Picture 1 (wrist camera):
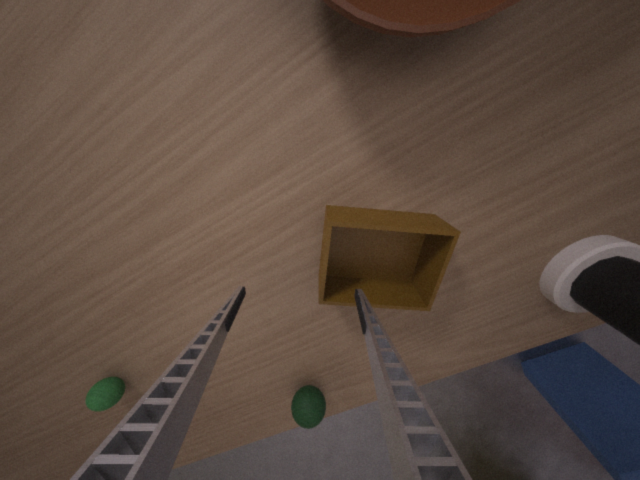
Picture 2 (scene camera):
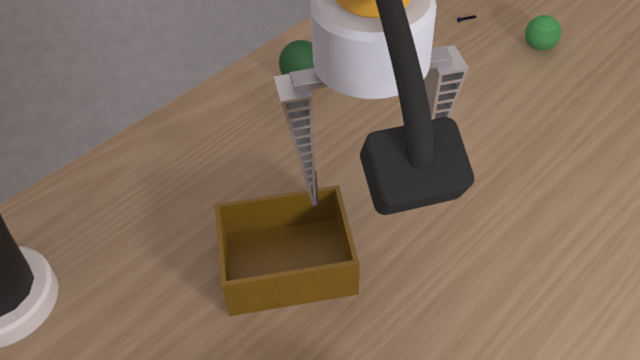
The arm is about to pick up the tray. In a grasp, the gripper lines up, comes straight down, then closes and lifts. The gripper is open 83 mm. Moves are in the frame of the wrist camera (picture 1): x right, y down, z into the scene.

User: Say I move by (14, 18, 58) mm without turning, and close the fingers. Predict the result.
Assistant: A finger hits the tray on the way in.

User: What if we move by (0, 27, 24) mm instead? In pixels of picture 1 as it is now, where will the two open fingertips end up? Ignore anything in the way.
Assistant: (254, 315) and (350, 317)

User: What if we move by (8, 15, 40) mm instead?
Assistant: (268, 295) and (356, 297)

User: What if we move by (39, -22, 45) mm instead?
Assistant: (301, 256) and (387, 259)

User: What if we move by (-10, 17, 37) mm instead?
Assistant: (248, 299) and (338, 301)

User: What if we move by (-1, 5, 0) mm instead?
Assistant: (243, 296) and (352, 299)

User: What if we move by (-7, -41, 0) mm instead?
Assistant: (235, 236) and (345, 239)

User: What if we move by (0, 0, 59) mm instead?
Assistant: (265, 277) and (345, 279)

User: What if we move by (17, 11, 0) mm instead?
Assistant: (267, 304) and (376, 306)
